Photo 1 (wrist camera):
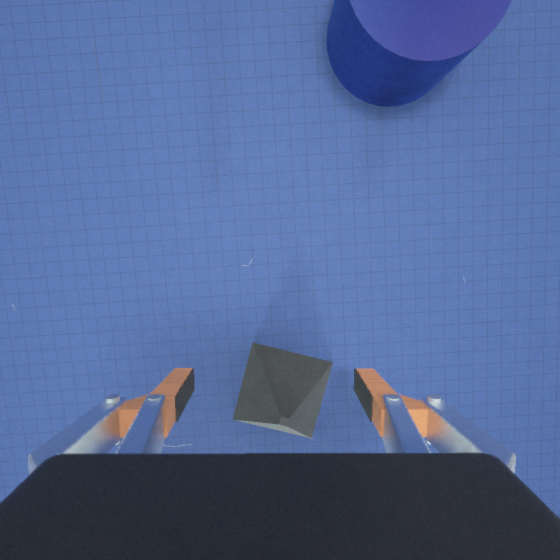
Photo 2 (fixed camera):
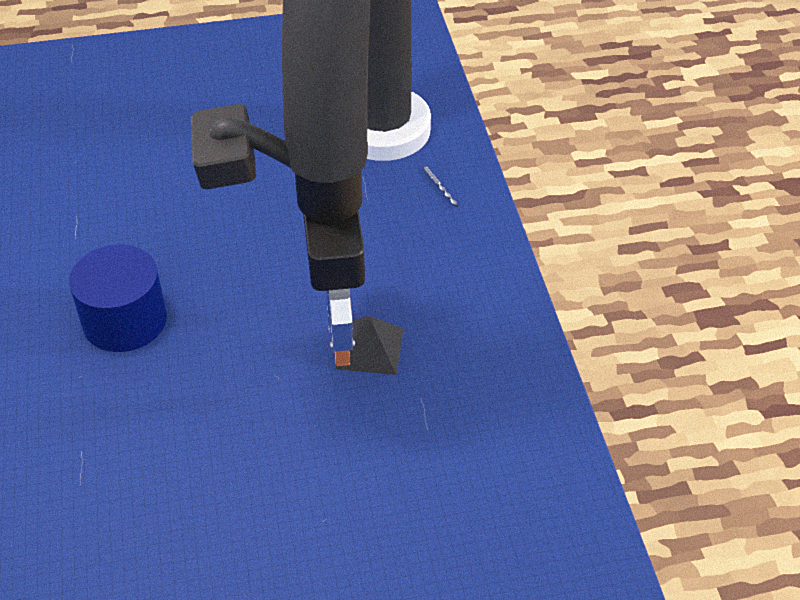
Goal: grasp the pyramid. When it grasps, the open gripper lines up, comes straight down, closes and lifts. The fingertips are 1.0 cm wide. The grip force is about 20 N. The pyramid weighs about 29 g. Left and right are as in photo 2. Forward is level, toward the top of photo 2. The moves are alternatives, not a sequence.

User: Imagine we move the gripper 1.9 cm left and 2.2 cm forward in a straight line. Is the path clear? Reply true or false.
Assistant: true

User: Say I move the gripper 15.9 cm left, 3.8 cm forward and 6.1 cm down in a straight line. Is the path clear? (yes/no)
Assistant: no

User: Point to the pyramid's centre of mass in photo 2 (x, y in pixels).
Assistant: [369, 340]

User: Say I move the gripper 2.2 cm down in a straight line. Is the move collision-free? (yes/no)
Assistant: yes

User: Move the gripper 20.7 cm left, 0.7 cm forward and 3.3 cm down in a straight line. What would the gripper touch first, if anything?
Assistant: The plastic cylinder

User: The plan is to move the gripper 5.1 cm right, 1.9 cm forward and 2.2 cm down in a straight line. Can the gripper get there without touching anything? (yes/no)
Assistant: yes
